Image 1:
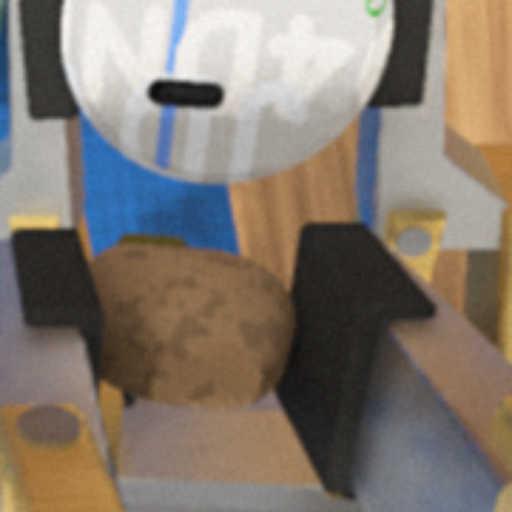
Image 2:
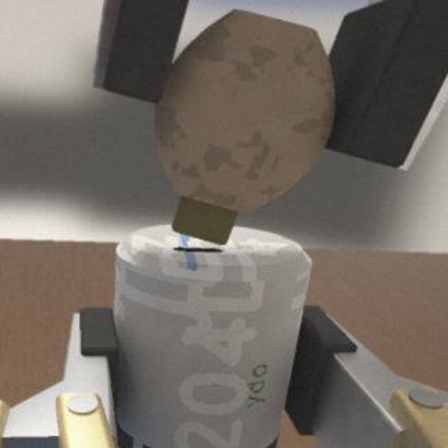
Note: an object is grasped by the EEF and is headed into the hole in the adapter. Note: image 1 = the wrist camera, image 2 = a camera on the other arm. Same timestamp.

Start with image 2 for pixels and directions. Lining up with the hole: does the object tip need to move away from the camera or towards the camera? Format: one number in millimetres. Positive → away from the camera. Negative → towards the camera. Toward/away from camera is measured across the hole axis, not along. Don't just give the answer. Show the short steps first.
Image 2: tip at (198, 236), hole at (197, 249)
Image 1: tip at (150, 244), hole at (185, 94)
Let g be the gap along the axis, d the offset away from image 2's camera, and s the offset to the right in image 2
s ≈ -0.1 mm
In image 2 it looks 1.9 mm out along the axis: 0.97 g + 0.25 d = 1.9
In image 1 it looks 17.5 mm out along the axis: 0.29 g - 0.93 d + 0.22 s = 17.5
Solving: g = 6.3 mm, d = -16.9 mm
Final answer: 16.9

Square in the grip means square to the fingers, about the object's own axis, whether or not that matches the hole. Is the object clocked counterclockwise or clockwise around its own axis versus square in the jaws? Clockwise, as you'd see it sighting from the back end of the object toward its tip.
Clockwise

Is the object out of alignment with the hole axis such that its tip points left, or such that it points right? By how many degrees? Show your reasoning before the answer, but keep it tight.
Tip at (198, 236)
20 mm back along its center line: (249, 90)
If it were straight, that would be at (213, 85)
The difference has a component of 36.1 px right
At about 7.92 px/mm, that's 36.1 / 7.92 = 4.6 mm
Its back end leans asin(4.6 / 20) = 13° that way, so its tip points left
Final answer: Left, 13°
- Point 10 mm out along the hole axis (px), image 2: (203, 193)
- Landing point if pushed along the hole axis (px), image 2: (194, 277)
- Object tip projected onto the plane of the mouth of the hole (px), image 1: (152, 223)
